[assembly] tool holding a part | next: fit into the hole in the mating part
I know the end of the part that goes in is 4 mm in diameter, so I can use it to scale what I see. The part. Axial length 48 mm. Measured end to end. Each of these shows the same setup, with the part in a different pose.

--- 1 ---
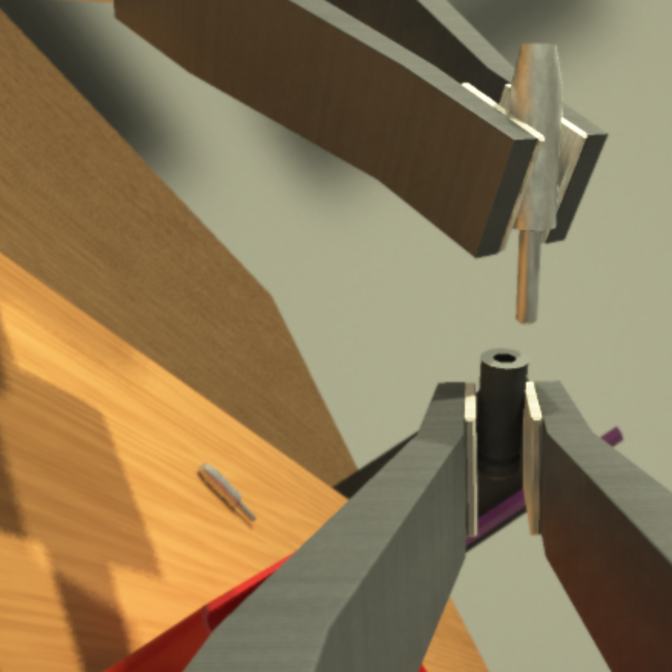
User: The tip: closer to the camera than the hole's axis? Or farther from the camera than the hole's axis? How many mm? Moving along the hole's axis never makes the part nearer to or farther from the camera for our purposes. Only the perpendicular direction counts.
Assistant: farther, 3.3 mm
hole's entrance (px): (504, 358)

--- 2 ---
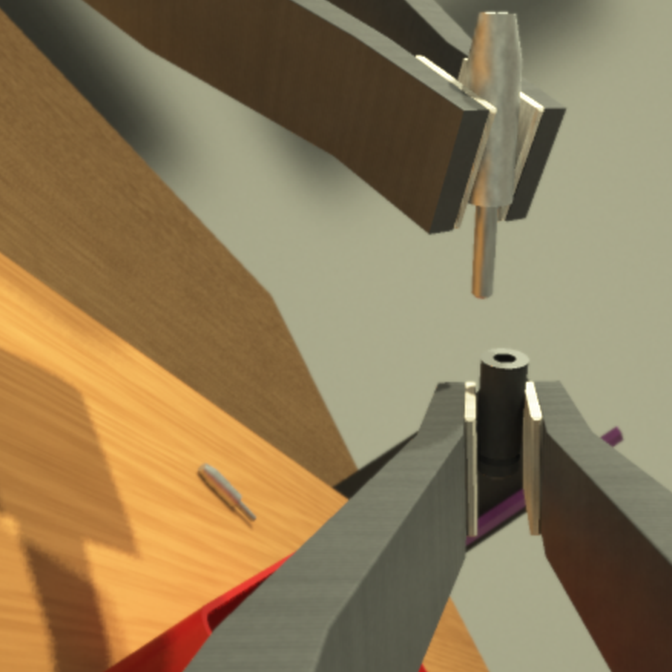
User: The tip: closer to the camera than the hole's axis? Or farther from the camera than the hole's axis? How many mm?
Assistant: farther, 4.2 mm
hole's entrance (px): (504, 358)

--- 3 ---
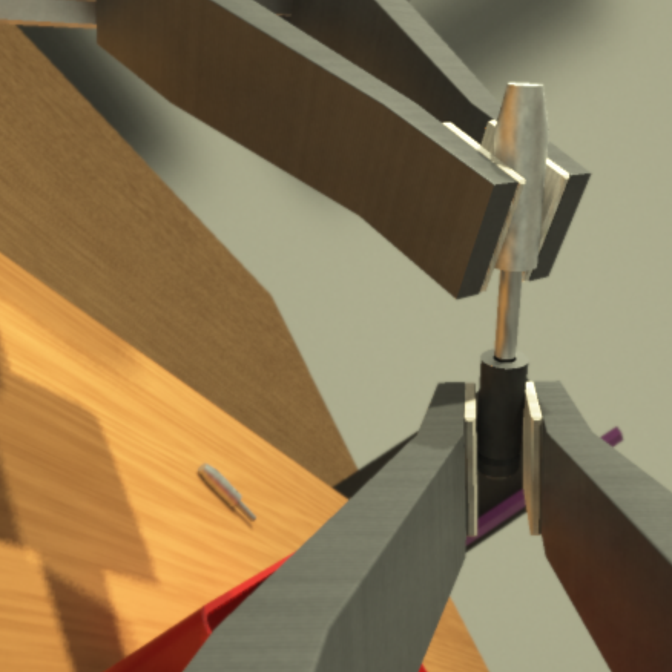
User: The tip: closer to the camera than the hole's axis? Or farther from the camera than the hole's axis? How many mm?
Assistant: 0.0 mm
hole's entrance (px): (504, 358)

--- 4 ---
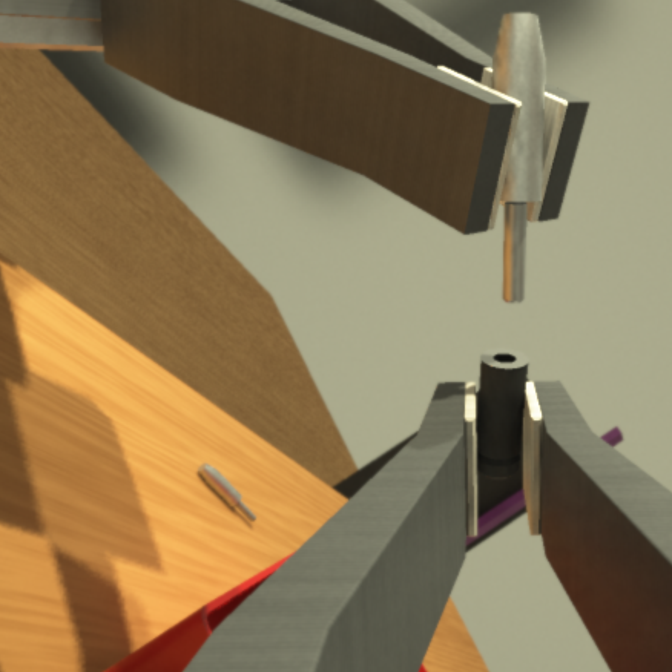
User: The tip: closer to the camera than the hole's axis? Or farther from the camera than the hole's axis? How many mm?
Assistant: farther, 0.9 mm
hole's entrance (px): (504, 358)

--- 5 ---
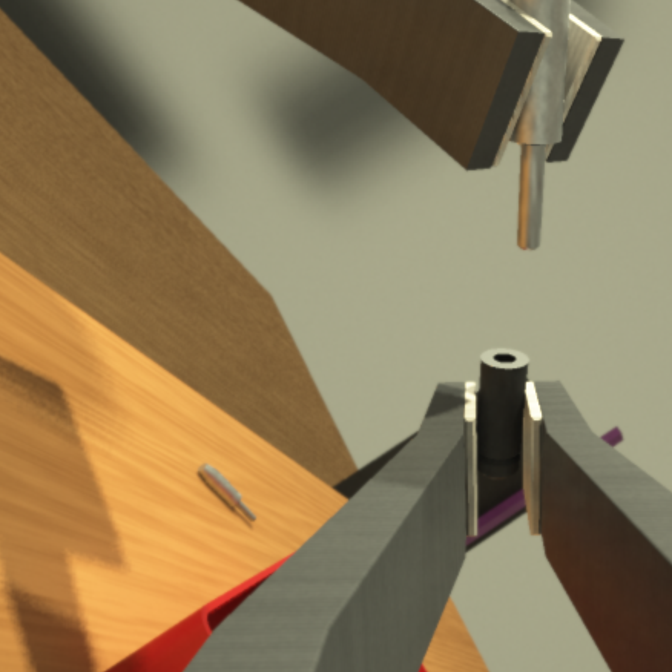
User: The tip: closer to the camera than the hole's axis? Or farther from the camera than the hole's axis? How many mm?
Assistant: closer, 2.5 mm
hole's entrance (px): (504, 358)
